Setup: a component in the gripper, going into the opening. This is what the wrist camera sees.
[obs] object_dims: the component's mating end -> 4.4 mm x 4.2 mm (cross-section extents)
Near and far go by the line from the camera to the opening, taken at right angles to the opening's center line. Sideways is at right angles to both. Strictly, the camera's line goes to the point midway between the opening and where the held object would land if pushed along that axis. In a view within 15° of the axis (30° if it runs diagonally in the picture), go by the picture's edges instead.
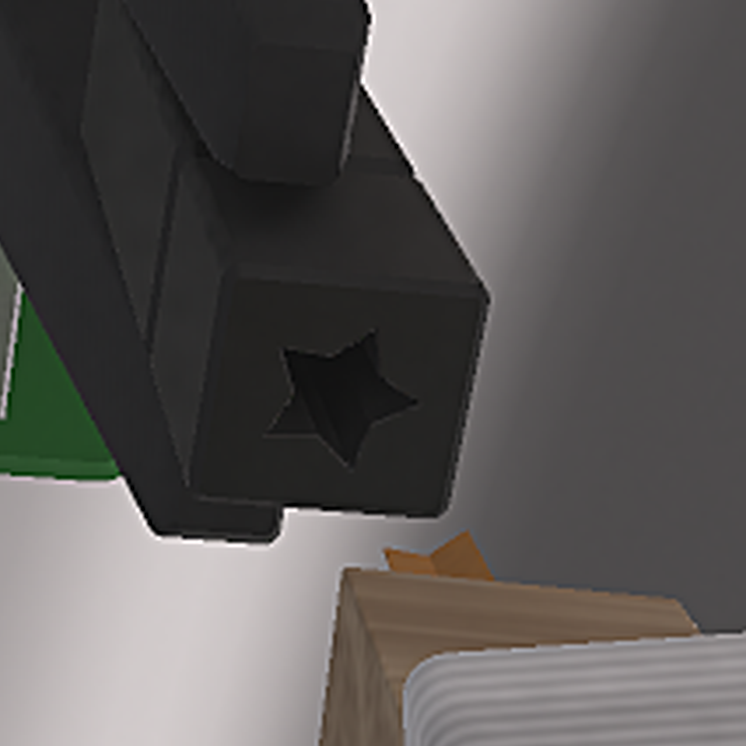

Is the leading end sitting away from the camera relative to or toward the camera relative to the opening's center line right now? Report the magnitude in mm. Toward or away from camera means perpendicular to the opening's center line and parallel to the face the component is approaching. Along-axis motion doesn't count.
away, 1 mm
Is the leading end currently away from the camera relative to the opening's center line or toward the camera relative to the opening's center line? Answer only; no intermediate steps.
away
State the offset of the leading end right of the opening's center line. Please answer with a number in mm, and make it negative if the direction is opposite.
0
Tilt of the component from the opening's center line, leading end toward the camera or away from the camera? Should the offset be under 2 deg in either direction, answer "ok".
away
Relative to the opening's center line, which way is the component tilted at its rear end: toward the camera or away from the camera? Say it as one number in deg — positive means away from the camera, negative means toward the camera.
-10
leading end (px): (433, 589)
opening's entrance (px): (339, 398)
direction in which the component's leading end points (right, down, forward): [0.01, -0.17, 0.99]
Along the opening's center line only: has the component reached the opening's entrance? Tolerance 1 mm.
no
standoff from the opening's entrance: 12 mm
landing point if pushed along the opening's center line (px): (360, 424)
